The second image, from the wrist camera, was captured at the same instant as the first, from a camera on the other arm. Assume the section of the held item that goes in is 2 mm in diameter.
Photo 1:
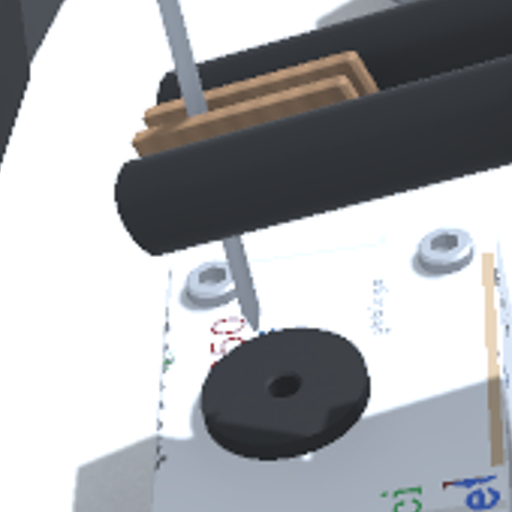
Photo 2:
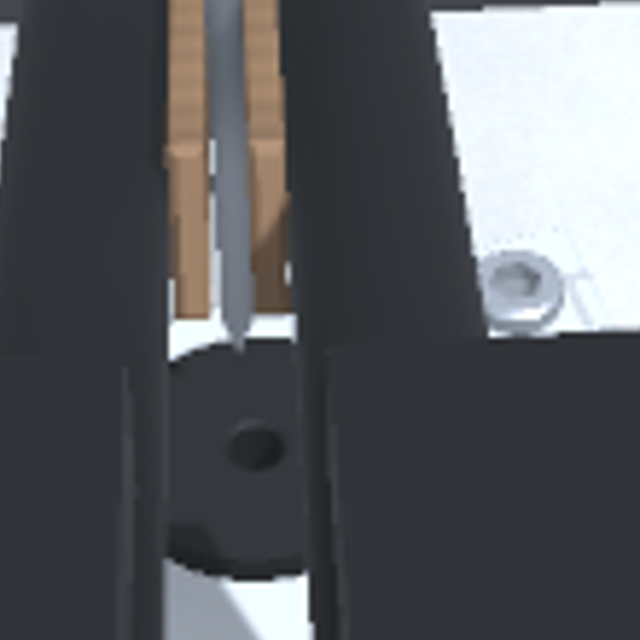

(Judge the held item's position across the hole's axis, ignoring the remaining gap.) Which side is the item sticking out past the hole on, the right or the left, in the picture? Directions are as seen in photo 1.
left
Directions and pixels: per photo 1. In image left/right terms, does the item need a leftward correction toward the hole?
No
